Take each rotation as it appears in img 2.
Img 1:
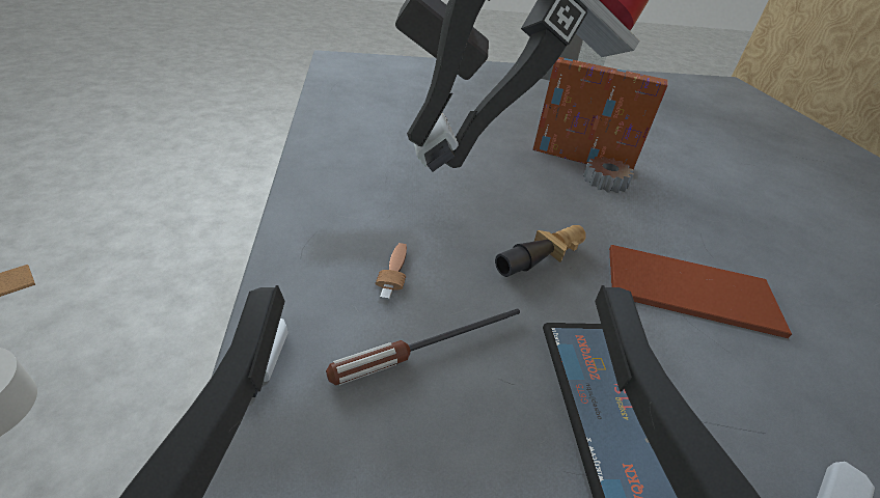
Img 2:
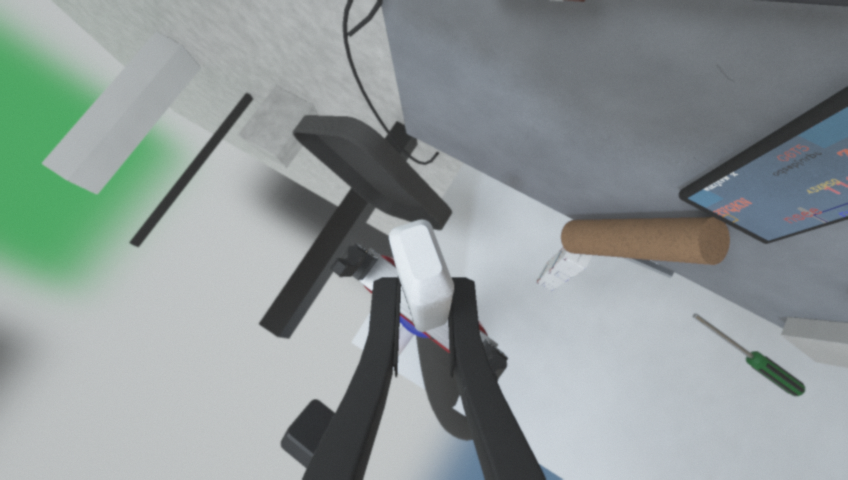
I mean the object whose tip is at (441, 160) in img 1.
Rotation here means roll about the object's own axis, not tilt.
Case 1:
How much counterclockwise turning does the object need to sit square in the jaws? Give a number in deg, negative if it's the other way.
-19

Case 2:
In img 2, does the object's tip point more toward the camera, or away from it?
away
